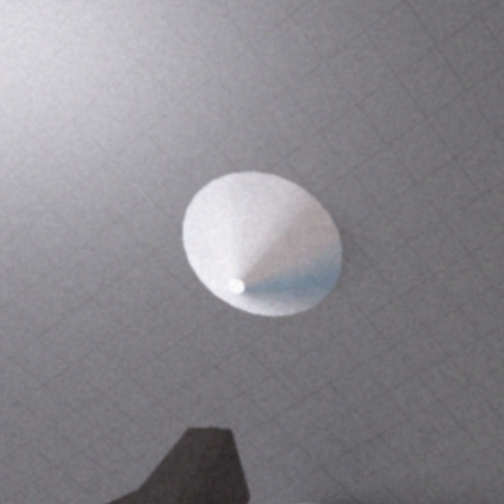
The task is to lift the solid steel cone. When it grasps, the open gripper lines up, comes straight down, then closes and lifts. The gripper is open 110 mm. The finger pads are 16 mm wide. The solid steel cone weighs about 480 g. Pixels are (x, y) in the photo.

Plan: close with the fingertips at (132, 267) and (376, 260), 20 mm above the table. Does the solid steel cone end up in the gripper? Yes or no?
No
